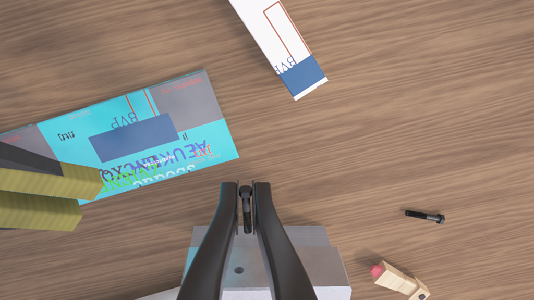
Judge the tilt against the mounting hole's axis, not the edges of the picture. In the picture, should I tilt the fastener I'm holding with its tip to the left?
Yes
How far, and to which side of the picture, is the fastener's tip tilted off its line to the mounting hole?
4° to the right
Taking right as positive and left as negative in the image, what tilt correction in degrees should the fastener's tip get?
-4°
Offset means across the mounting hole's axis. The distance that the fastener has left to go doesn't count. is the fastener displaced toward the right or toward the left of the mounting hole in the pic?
toward the right
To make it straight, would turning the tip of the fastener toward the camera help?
Yes
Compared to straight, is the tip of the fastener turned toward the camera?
No
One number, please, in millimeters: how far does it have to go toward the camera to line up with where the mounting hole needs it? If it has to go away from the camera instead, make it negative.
+6 mm
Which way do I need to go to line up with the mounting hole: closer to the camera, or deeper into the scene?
Closer to the camera.
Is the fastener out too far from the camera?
Yes
